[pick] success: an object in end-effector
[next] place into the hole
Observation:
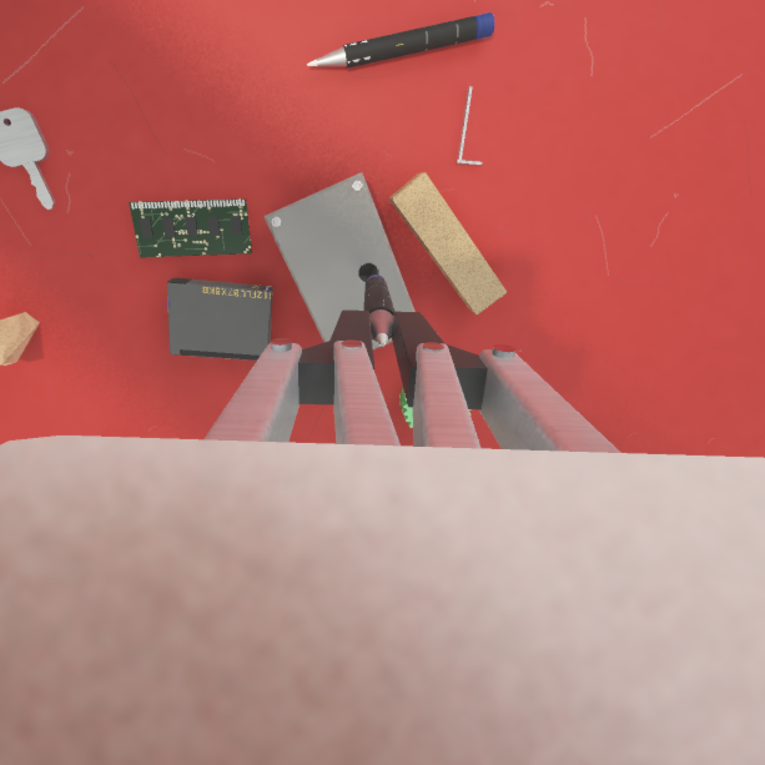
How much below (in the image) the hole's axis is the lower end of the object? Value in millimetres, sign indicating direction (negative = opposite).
0.2
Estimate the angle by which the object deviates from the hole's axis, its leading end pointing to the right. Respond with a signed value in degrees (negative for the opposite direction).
7
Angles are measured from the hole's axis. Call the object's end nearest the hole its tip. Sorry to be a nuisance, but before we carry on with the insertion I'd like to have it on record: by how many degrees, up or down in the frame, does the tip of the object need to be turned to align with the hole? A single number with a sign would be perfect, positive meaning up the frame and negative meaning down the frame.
+4°
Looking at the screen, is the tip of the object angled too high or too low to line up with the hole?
Too low
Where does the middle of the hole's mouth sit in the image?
(368, 273)
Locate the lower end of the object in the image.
(375, 285)
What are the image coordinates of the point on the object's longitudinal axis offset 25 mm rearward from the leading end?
(376, 293)
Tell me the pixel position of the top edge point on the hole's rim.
(368, 263)
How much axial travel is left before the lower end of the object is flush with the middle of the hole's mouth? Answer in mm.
Hard to tell when looking along the axis: probably 21 to 46 mm. A side view would settle it.
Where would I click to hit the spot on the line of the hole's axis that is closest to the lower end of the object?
(375, 284)
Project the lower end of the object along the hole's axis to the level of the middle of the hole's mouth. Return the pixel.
(368, 273)
